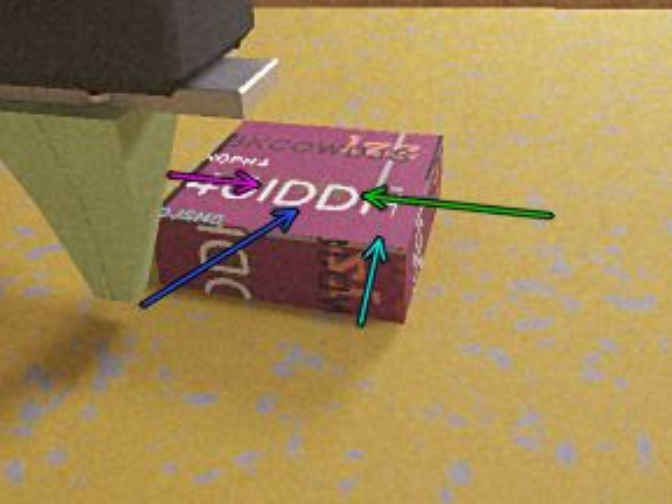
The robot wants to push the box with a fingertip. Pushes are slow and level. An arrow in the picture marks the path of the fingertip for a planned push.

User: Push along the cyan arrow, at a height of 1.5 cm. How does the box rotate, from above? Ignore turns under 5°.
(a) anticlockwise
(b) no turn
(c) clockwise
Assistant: a
